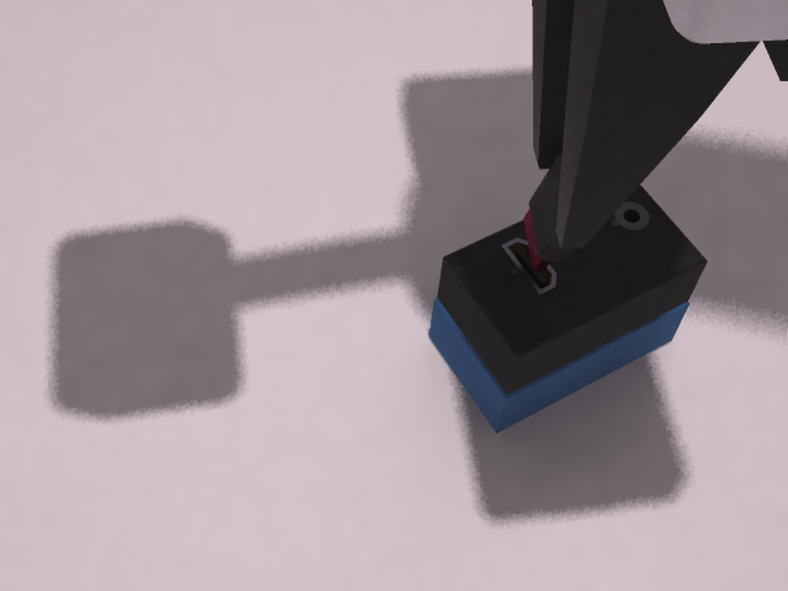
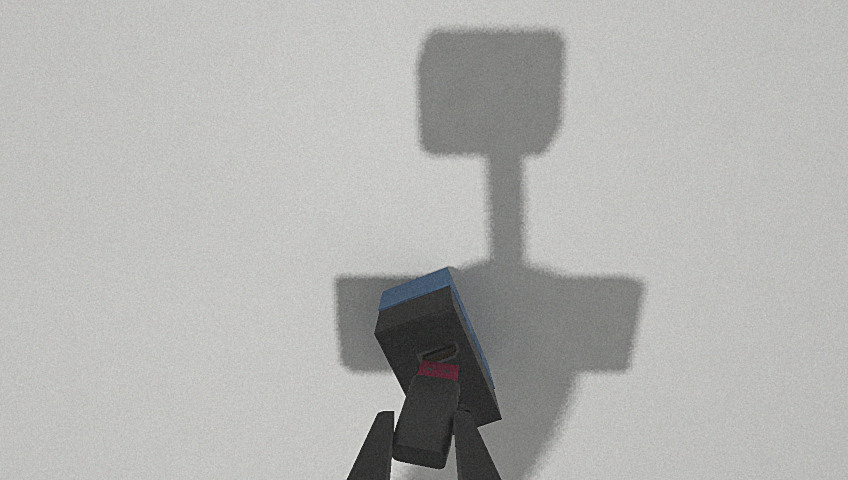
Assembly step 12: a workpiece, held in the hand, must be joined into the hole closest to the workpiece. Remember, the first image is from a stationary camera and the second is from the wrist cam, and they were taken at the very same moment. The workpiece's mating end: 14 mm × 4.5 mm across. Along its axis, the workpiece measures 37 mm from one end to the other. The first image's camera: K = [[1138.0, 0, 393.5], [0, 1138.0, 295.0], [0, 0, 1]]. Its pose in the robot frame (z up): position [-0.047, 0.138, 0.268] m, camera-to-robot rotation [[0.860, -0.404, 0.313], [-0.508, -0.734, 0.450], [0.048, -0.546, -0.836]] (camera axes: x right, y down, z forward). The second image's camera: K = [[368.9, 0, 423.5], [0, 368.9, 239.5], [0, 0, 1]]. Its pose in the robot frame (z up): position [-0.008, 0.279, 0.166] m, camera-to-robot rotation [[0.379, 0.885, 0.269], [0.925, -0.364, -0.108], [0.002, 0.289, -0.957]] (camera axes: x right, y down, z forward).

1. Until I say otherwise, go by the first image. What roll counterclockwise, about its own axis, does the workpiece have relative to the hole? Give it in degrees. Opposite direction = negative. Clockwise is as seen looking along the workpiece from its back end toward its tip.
-22
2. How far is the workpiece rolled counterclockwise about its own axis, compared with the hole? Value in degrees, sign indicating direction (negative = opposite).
-22
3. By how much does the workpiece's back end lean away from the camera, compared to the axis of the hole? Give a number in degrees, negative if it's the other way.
-9
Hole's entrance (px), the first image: (532,263)
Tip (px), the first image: (536,244)
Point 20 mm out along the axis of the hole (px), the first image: (545,214)
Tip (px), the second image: (440,367)
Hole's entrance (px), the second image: (439,354)
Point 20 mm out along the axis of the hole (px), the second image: (441,389)
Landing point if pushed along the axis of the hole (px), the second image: (439,354)
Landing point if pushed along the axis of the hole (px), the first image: (531,263)
